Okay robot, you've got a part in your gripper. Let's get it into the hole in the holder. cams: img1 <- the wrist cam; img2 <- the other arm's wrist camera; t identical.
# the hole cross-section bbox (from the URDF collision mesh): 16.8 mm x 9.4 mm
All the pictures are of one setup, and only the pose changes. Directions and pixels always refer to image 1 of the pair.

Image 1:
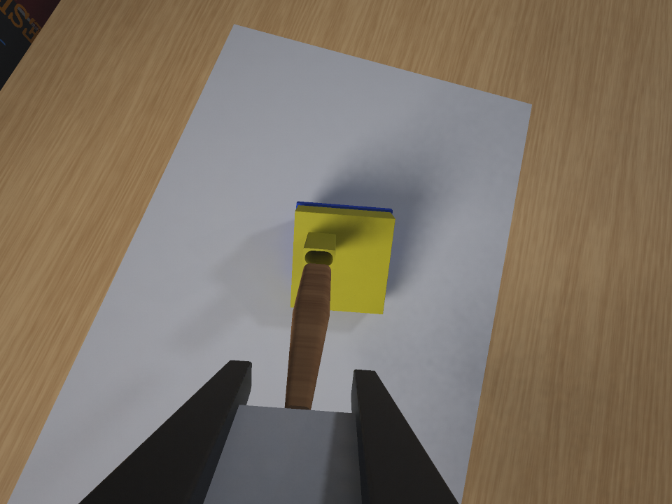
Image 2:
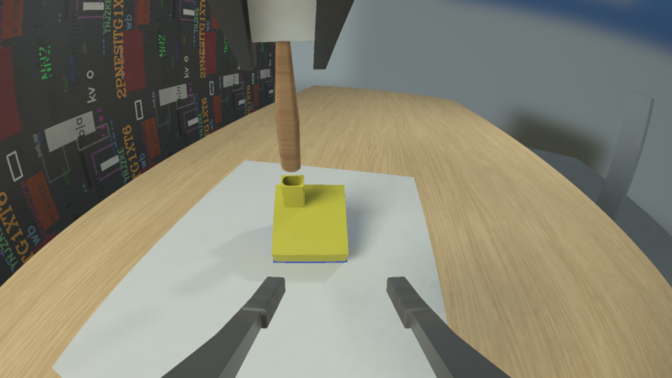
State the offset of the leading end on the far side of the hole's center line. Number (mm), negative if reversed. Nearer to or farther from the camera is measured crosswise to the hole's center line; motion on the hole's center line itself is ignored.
0.0

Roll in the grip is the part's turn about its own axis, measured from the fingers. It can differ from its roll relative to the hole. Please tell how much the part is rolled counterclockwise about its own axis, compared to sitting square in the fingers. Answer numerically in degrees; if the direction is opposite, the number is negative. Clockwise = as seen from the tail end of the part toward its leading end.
0

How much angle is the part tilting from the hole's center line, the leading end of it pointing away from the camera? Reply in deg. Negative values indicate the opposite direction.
0

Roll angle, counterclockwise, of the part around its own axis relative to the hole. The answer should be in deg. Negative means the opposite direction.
0

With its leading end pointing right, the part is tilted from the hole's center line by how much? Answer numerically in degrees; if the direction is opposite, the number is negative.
0

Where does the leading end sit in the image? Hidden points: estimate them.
x=317, y=268

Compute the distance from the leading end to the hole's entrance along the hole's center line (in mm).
16.8 mm

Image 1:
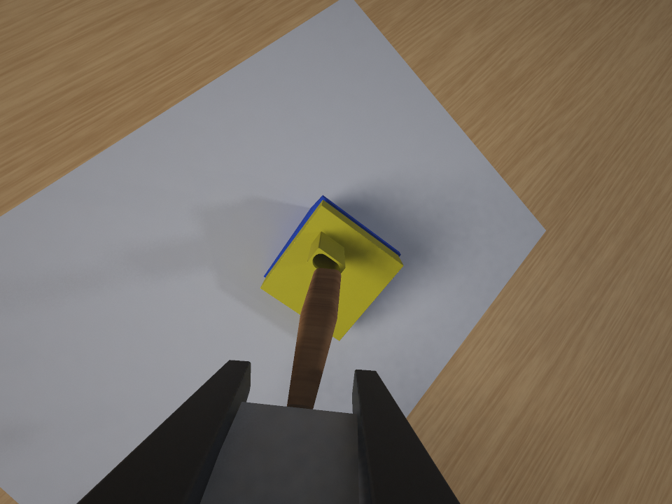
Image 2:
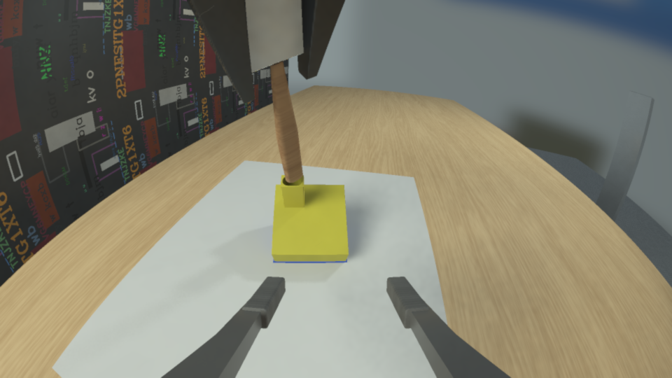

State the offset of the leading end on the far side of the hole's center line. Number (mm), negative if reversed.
2.5

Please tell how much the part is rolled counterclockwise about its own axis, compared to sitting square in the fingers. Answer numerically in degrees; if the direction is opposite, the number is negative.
0

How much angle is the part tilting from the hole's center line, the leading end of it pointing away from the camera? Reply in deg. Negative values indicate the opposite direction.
1

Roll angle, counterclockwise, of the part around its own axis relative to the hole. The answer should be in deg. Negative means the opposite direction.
32

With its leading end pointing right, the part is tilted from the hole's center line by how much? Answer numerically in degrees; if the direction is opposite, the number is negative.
3

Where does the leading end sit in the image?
x=327, y=273

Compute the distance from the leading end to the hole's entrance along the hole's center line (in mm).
5.4 mm

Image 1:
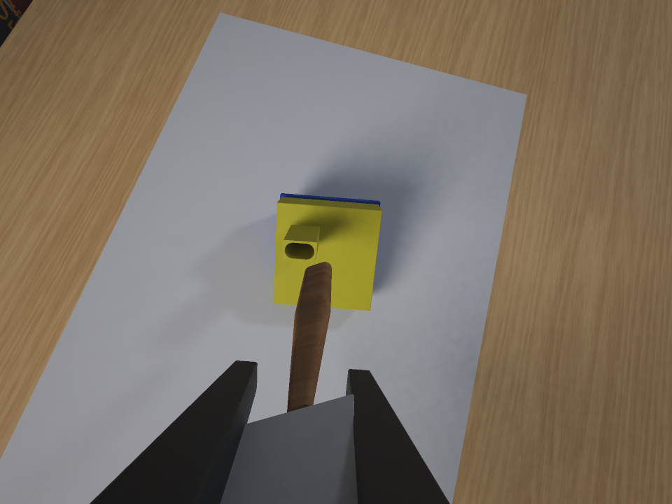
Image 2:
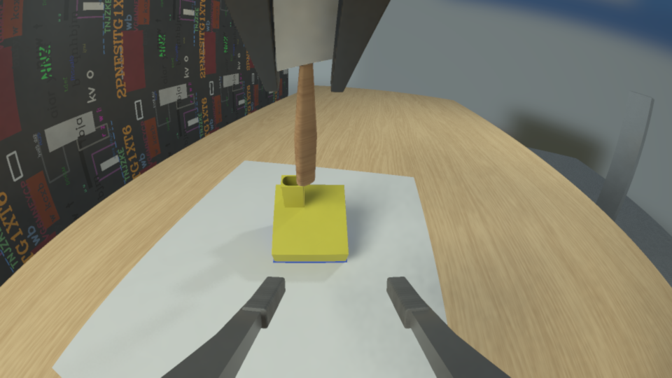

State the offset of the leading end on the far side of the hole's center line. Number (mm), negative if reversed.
4.8

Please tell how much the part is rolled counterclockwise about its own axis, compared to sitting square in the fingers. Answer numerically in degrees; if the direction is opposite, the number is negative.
24

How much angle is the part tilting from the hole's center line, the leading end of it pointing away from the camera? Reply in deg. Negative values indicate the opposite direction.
0

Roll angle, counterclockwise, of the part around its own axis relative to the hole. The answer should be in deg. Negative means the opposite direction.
24

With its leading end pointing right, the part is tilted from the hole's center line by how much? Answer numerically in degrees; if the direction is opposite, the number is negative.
0

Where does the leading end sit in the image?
x=318, y=268

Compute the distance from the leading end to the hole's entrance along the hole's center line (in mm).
7.5 mm

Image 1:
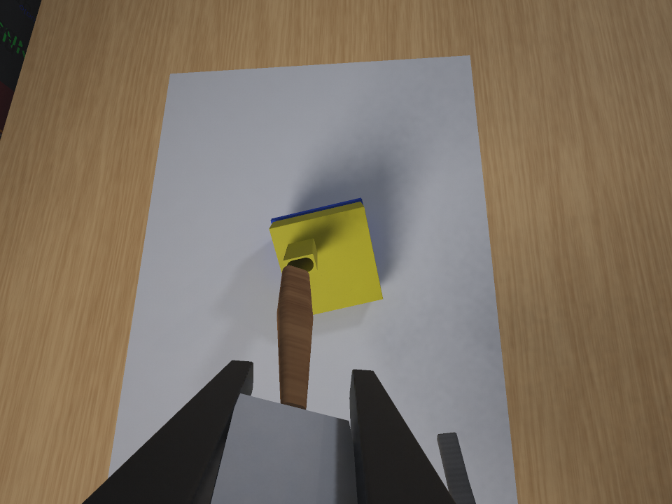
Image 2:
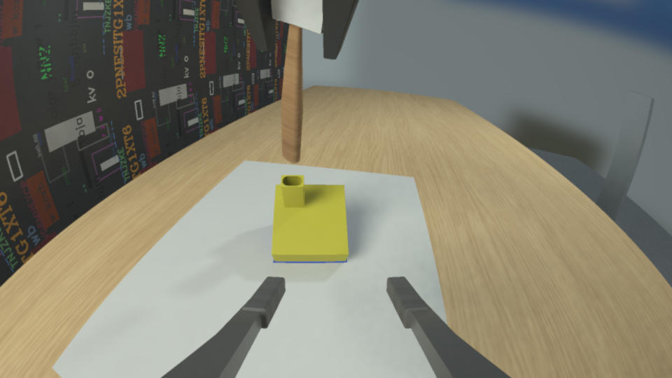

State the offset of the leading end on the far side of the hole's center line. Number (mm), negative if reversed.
-4.3

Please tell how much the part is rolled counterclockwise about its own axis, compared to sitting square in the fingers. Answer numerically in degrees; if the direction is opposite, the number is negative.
-16

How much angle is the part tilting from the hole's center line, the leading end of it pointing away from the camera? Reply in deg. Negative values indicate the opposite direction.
1

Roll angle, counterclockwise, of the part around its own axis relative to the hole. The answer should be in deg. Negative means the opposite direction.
-33

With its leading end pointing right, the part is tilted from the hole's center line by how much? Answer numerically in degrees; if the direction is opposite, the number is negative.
-3

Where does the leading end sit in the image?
x=295, y=271

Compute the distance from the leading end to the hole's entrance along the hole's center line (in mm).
23.3 mm
